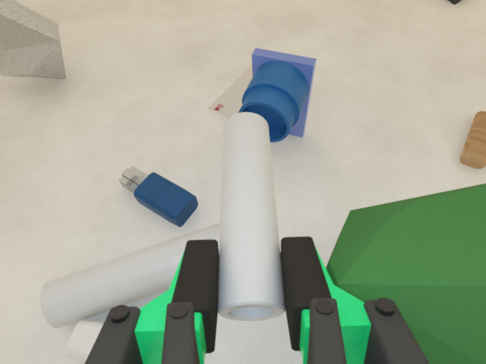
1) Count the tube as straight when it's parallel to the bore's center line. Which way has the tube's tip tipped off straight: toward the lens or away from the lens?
Away from the lens, by 10°.
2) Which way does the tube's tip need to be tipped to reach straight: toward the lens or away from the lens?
Toward the lens, by 10°.
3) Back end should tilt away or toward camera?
away
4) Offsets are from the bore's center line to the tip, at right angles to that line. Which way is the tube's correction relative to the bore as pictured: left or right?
Right
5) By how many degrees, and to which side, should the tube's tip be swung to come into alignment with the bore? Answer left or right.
20 degrees, right
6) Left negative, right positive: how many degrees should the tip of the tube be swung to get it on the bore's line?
20°
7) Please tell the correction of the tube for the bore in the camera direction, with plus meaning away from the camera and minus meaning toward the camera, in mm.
+6 mm
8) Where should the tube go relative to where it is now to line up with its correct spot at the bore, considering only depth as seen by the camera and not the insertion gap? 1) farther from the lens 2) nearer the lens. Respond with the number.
1
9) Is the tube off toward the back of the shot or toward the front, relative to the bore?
Toward the front
